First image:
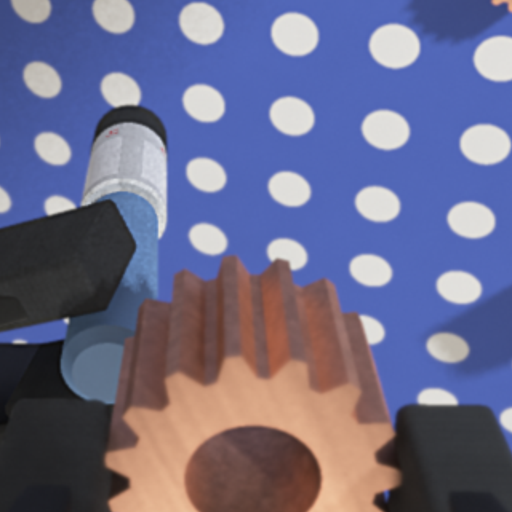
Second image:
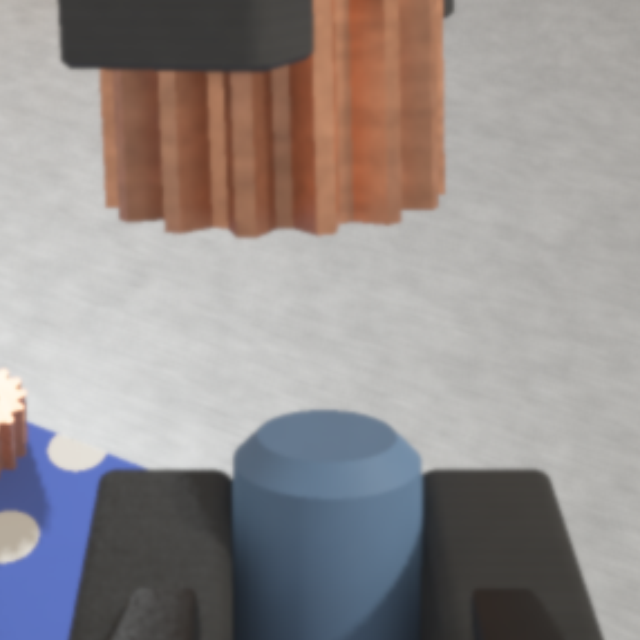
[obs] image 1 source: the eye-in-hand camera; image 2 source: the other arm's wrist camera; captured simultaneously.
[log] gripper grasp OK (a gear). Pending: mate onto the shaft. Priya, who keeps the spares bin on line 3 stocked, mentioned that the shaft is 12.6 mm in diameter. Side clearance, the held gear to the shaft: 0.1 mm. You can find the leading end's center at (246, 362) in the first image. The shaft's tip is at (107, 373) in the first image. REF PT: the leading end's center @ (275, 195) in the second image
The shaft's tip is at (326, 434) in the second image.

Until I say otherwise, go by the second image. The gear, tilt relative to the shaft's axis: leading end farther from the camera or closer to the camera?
farther
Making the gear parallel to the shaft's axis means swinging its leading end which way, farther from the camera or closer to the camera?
closer
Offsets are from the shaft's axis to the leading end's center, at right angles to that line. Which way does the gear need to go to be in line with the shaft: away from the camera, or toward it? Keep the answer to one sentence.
It needs to go toward the camera.
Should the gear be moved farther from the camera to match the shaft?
No
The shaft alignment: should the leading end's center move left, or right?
right
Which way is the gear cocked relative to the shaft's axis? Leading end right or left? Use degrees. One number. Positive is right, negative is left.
2
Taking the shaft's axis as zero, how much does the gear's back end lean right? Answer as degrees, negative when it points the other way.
-2
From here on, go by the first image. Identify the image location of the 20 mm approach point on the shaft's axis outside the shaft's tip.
(96, 492)
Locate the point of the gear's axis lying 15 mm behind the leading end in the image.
(251, 460)
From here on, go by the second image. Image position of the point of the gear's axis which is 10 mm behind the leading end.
(271, 74)
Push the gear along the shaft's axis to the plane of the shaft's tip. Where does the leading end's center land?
(274, 345)
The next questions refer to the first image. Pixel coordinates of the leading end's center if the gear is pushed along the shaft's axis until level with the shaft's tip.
(237, 299)
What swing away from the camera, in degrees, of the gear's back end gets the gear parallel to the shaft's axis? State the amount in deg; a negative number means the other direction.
0
